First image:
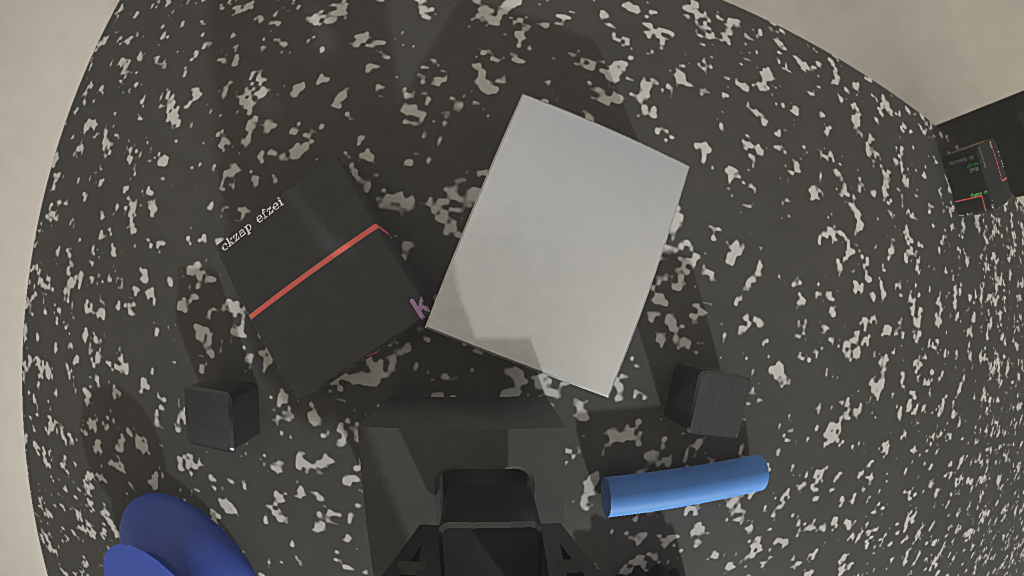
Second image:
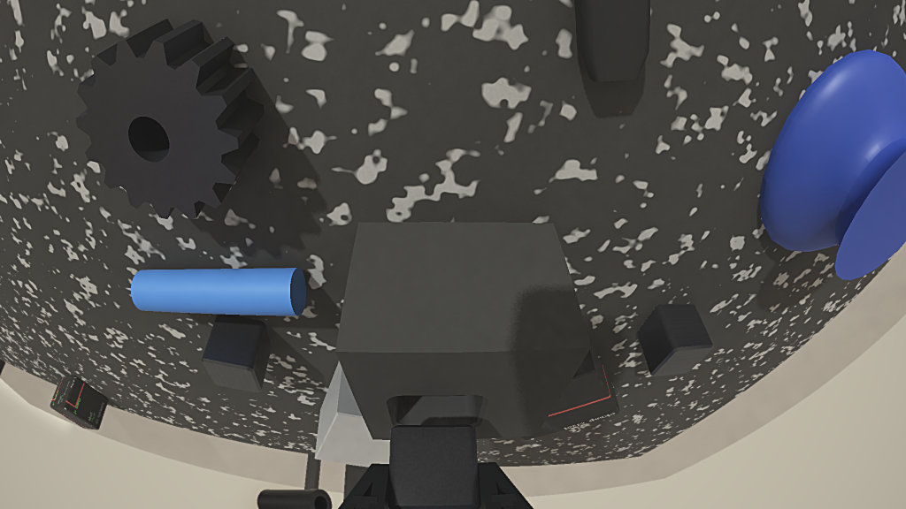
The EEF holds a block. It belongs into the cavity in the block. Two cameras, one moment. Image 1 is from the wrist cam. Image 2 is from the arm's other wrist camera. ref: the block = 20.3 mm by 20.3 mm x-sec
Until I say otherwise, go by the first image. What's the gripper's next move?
Move the block 1 mm to the left. Then guide it straight in.
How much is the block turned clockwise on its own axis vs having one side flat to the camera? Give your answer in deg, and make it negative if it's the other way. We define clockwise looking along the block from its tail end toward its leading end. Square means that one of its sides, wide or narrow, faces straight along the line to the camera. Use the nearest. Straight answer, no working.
0
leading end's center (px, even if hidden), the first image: (489, 521)
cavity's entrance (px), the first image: (485, 511)
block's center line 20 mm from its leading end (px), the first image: (491, 565)
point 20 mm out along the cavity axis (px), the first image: (485, 551)
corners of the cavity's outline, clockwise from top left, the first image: (438, 470), (530, 469), (529, 547), (442, 548)
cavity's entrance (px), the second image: (437, 414)
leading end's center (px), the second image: (433, 437)
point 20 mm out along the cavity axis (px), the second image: (439, 488)
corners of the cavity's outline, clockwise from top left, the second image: (389, 397), (485, 396), (476, 427), (397, 428)
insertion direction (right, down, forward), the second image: [-0.04, -0.72, 0.69]
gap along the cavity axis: 6 mm
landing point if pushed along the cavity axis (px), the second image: (432, 415)
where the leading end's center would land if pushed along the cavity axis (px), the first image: (489, 510)
